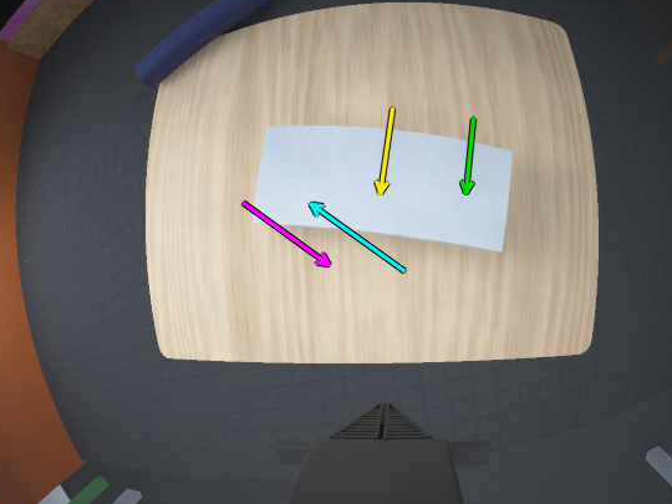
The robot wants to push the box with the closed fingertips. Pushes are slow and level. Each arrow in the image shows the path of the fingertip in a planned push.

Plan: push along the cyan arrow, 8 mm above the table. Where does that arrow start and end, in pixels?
From (403, 270) to (311, 204)

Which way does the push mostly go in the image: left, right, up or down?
left

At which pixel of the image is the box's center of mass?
(381, 183)

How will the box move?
It slides, and turns clockwise by about 15° (seen from above).
